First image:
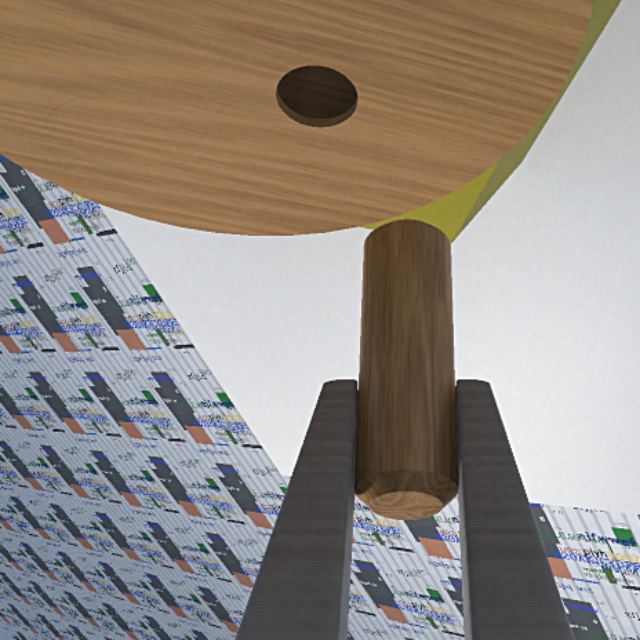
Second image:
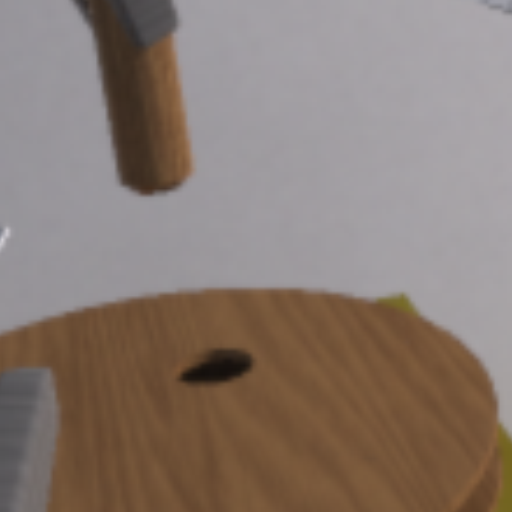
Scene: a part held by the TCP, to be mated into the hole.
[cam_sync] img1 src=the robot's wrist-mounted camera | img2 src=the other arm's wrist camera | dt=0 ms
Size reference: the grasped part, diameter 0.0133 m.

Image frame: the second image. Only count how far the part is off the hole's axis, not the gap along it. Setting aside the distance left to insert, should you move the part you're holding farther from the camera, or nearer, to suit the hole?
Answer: Nearer

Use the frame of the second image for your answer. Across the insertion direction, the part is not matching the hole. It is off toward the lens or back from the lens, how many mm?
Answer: Back from the lens, 14.8 mm.

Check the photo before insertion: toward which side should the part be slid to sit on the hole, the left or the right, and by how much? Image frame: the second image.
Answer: The right, 4.2 mm

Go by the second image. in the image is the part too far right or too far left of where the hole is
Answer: too far left

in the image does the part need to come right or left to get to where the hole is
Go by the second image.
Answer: right
